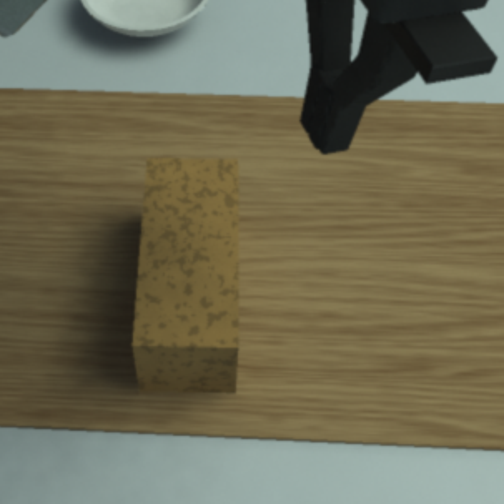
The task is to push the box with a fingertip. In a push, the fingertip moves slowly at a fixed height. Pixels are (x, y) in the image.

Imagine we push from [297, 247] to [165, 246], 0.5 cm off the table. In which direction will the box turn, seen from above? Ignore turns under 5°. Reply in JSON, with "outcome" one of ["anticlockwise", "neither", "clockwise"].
{"outcome": "anticlockwise"}
